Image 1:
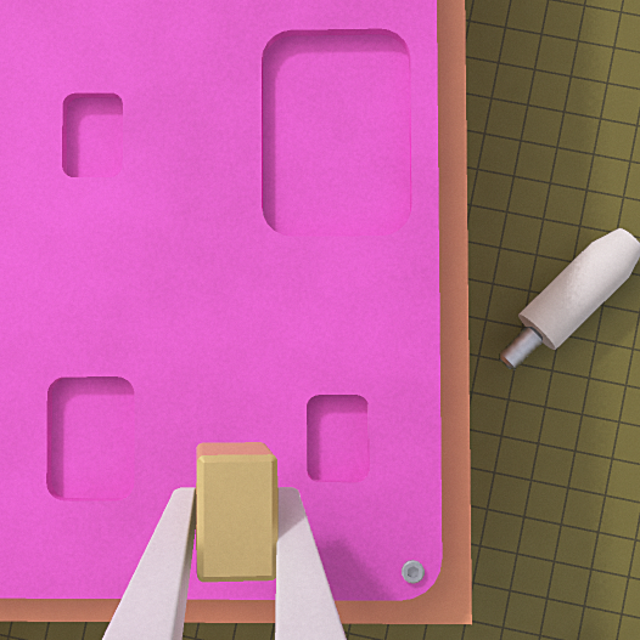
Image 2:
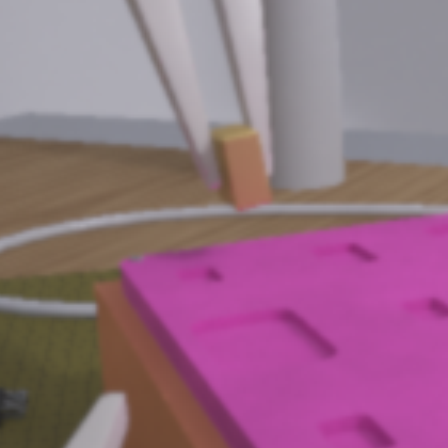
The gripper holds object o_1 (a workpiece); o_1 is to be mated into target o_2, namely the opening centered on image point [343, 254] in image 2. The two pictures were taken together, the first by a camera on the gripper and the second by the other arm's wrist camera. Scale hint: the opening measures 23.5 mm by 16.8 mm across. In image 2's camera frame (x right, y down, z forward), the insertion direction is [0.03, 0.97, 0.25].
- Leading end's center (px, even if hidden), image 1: [231, 497]
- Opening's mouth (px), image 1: [90, 438]
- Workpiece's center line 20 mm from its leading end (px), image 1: [236, 515]
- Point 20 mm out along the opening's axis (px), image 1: [63, 447]
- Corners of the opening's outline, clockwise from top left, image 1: [47, 376], [134, 376], [134, 500], [46, 500]
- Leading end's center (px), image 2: [245, 202]
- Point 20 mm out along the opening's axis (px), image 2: [341, 192]
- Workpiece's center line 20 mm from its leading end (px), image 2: [233, 139]
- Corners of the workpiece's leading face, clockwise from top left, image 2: [222, 201], [252, 193], [269, 203], [238, 211]
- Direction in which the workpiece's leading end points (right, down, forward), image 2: [0.16, 0.94, 0.29]
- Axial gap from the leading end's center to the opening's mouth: 18.7 mm
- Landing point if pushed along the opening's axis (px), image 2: [248, 259]
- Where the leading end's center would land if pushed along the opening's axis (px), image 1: [241, 484]
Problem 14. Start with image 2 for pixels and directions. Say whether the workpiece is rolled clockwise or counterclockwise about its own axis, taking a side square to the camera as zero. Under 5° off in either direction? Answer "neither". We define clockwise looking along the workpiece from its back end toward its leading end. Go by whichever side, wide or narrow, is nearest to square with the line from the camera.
Counterclockwise
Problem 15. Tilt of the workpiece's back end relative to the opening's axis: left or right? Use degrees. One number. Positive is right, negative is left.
-8
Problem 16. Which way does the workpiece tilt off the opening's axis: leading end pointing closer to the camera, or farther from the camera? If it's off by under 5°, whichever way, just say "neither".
neither
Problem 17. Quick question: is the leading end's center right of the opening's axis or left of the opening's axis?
Left
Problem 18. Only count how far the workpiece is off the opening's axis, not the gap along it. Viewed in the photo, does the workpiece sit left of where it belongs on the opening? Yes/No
Yes
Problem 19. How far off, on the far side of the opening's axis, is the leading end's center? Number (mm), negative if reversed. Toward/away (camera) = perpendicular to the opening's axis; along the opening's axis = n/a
-1.6
